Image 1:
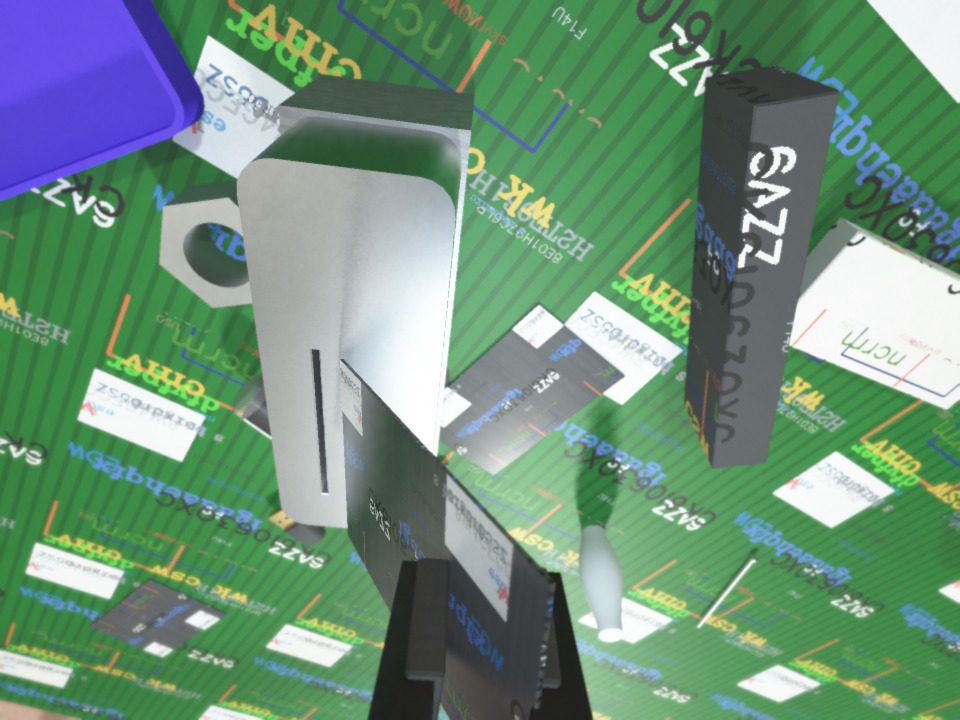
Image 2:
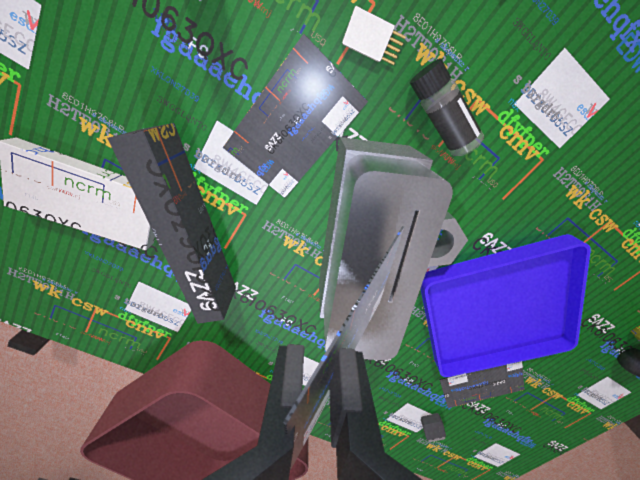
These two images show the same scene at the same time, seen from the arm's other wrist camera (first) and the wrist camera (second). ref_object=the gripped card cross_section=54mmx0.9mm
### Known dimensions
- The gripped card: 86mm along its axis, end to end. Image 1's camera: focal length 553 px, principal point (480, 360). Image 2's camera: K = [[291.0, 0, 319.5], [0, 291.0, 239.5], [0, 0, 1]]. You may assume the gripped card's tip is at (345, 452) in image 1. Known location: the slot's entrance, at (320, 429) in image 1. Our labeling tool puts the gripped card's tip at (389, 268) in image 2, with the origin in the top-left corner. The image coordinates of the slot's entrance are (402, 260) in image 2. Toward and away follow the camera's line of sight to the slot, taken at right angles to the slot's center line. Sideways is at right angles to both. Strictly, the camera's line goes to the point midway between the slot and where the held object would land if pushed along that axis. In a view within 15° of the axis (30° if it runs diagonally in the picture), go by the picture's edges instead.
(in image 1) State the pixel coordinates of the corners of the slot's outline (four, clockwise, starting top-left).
(311, 351), (318, 352), (327, 493), (321, 492)
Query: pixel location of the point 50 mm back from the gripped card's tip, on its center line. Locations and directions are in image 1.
(427, 571)
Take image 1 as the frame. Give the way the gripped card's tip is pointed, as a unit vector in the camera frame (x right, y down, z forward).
[-0.51, -0.34, 0.79]
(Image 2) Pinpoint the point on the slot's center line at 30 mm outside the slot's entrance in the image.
(422, 297)
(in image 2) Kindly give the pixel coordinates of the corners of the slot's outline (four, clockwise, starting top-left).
(415, 211), (419, 211), (392, 301), (389, 300)
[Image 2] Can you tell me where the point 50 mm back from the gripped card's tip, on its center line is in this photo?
(343, 352)
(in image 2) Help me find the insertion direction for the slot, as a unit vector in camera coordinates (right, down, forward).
[-0.02, -0.47, 0.88]
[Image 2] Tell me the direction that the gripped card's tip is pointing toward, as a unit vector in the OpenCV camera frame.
[0.51, -0.57, 0.65]
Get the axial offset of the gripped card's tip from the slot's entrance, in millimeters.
8.3 mm
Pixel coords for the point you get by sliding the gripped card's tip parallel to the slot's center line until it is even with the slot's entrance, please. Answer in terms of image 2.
(386, 259)
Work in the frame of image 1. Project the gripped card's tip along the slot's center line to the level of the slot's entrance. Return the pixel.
(351, 431)
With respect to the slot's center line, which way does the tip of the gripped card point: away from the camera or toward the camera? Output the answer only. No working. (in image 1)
away
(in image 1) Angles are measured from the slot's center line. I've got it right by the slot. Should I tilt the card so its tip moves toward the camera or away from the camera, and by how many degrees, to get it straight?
Tip toward the camera, 24.2°
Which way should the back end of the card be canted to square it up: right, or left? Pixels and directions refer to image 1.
It should be canted left.
